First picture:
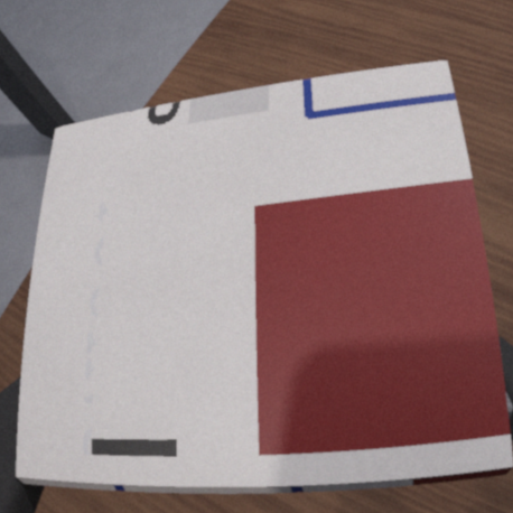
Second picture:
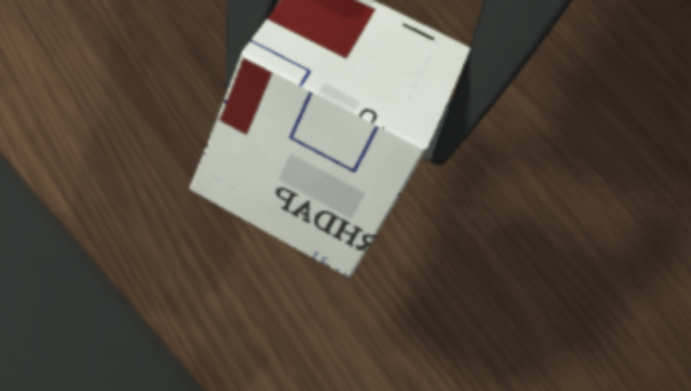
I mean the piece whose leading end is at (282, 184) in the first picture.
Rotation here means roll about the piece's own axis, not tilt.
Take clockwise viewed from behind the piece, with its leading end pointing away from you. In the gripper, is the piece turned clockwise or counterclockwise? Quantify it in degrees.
counterclockwise, 13 degrees
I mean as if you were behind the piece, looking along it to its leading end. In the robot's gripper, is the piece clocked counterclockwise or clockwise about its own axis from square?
counterclockwise
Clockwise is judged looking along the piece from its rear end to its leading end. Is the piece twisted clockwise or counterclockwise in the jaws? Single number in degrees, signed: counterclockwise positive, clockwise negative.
13
